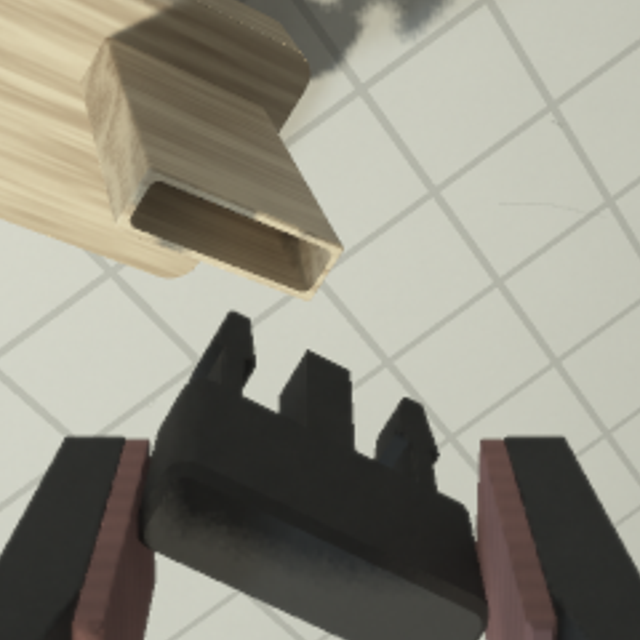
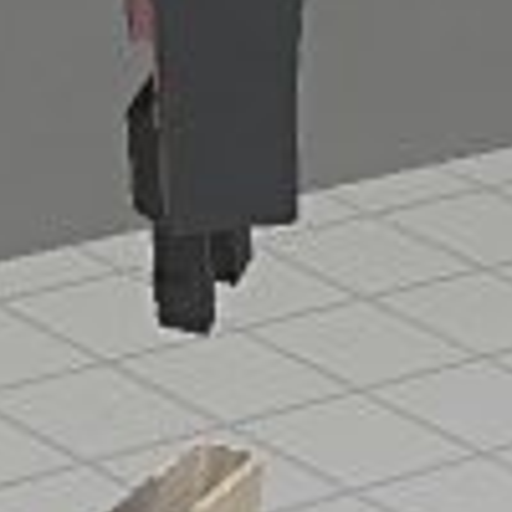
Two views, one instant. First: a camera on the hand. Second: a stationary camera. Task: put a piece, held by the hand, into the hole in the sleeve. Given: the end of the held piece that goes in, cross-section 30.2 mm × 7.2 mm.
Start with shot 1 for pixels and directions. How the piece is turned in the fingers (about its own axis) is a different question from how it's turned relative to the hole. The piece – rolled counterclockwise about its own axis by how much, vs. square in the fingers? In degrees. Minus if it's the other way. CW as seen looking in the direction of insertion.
-29
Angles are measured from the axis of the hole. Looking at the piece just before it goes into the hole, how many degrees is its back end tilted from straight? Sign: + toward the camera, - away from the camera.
+15°
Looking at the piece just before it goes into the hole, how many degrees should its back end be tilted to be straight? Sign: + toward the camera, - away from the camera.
-15°
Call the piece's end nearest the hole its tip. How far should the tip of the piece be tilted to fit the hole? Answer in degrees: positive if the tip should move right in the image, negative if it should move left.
-12°
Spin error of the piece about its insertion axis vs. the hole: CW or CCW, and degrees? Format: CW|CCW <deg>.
CCW 2
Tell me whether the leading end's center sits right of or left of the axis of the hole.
right
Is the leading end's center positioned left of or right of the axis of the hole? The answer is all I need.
right
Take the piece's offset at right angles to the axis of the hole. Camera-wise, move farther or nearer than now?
Nearer
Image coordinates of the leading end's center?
(314, 380)
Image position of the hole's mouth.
(234, 239)
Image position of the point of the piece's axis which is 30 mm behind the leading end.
(314, 534)
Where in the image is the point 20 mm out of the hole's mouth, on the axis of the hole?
(267, 318)
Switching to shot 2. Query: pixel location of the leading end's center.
(219, 270)
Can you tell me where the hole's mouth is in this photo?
(183, 485)
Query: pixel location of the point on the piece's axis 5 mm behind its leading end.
(218, 240)
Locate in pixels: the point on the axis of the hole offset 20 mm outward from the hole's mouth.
(195, 349)
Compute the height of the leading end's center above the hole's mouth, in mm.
30 mm
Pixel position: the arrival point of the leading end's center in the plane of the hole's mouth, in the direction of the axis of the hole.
(200, 475)
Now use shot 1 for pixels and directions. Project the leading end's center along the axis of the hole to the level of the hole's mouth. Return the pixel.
(257, 252)
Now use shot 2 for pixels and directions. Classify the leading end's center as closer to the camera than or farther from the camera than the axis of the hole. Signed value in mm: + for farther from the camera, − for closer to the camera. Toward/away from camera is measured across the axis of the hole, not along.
4
